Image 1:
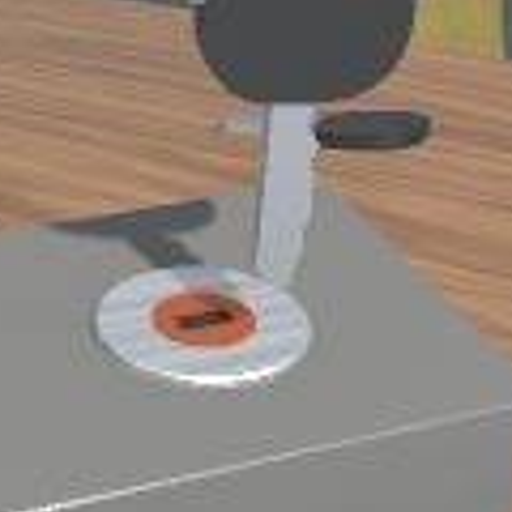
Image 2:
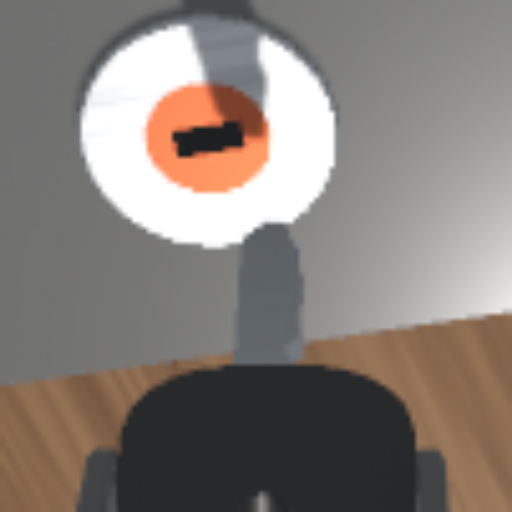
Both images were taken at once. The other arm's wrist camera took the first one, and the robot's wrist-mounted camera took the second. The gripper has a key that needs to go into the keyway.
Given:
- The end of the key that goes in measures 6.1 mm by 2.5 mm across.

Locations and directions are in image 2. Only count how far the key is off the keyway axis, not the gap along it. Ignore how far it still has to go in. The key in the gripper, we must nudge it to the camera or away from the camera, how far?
To the camera, 4.8 mm.
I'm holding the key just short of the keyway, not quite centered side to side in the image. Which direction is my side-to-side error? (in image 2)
Rightward.
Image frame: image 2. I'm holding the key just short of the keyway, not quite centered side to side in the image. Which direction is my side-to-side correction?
Leftward.
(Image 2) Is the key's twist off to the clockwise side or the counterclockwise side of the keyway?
clockwise
